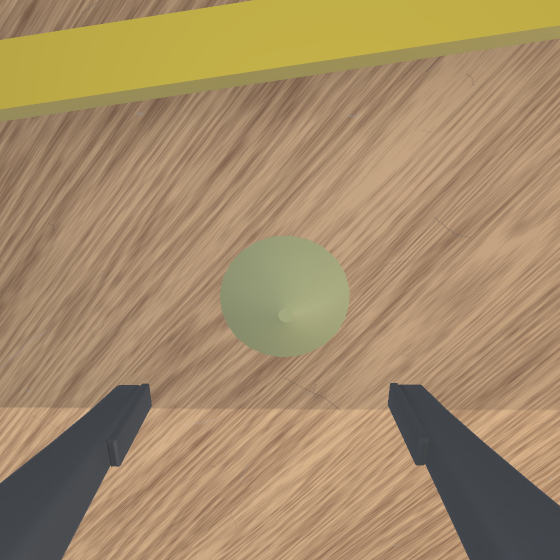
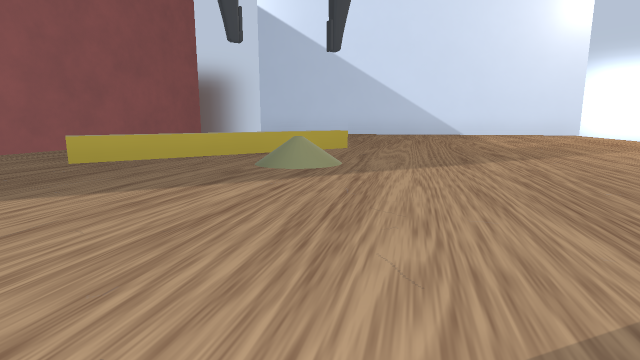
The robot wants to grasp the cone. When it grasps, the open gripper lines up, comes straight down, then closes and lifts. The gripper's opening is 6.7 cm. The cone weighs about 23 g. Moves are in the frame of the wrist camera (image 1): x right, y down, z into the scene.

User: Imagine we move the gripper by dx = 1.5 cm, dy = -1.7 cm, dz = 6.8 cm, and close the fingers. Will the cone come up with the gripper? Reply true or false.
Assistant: false

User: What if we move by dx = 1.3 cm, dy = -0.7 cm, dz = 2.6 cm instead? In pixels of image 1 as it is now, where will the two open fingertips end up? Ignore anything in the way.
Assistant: (215, 350) and (403, 350)

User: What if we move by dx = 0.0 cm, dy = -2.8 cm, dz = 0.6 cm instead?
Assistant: (157, 293) and (382, 293)

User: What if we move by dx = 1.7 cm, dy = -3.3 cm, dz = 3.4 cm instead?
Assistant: (229, 277) and (406, 277)
